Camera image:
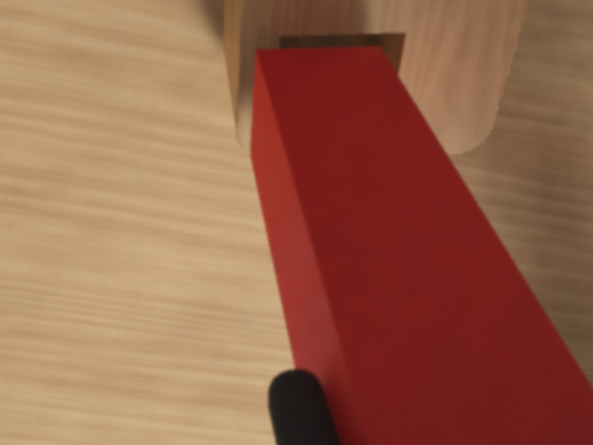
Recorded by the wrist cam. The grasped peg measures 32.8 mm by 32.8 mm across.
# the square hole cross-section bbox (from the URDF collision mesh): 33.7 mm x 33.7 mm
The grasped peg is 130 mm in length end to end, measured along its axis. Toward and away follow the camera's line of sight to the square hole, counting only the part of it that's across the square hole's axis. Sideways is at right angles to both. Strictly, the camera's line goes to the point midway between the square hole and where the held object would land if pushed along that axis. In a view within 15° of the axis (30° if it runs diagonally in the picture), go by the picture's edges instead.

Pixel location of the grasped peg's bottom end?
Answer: (312, 102)

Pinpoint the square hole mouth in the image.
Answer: (335, 88)

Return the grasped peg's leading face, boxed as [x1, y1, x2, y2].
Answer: [249, 46, 380, 154]

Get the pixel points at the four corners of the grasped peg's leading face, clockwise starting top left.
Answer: (255, 49), (380, 46), (364, 152), (249, 154)

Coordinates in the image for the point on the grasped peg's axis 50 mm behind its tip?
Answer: (352, 209)

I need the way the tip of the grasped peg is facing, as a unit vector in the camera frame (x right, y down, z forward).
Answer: [0.01, -0.54, 0.84]

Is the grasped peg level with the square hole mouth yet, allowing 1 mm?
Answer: No

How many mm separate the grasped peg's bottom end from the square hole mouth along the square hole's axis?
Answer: 4.8 mm

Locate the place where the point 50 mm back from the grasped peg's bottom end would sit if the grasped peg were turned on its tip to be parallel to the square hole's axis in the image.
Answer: (349, 222)

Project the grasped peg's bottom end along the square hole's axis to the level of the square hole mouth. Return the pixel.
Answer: (309, 93)

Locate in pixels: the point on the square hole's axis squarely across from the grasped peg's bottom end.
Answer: (339, 97)

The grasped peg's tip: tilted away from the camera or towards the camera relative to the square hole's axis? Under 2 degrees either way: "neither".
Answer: Away

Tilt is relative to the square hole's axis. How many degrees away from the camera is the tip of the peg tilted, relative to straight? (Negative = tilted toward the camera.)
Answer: 3.7°

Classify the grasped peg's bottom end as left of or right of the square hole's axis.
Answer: Left

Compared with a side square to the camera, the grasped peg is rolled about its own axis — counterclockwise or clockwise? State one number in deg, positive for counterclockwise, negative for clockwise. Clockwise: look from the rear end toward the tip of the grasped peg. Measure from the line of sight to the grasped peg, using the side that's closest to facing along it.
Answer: -23.1

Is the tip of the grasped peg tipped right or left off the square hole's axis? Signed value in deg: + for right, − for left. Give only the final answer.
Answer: -1.9
